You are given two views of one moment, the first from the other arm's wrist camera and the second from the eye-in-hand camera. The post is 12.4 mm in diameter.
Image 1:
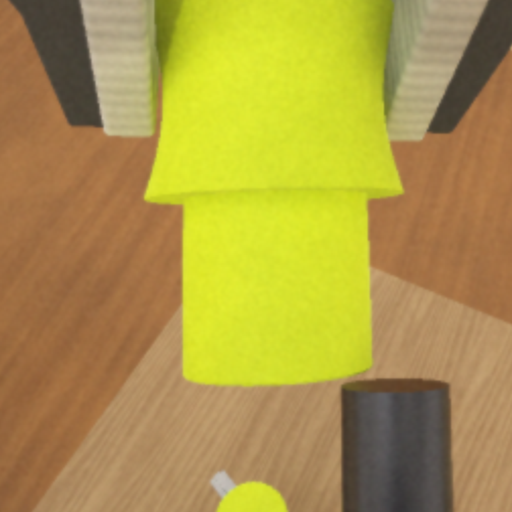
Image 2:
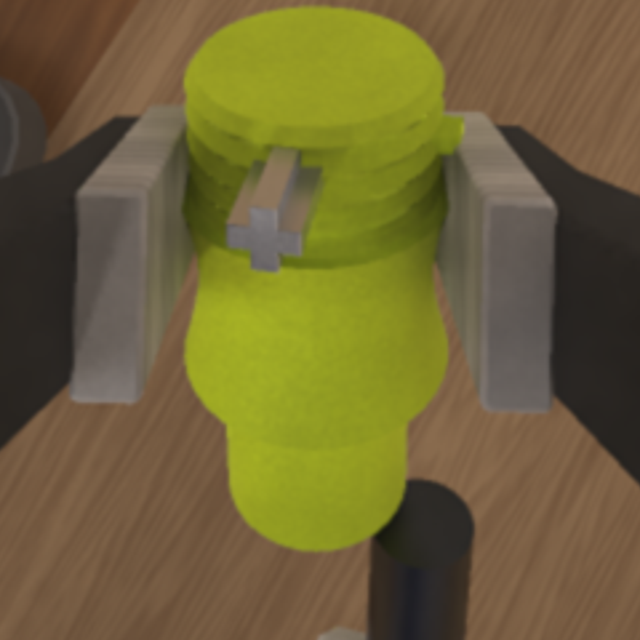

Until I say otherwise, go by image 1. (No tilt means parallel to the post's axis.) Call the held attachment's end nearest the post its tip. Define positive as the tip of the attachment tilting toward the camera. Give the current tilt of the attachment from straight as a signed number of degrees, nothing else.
-2
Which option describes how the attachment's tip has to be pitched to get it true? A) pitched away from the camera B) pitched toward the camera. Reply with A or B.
B
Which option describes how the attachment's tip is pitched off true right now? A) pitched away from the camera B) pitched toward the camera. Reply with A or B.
A
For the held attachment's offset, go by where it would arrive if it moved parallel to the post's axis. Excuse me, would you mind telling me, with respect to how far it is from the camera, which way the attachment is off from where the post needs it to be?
Too far from the camera
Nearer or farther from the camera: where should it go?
nearer
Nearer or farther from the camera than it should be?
farther
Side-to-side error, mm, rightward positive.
-13 mm
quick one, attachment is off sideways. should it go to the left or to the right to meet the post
to the right
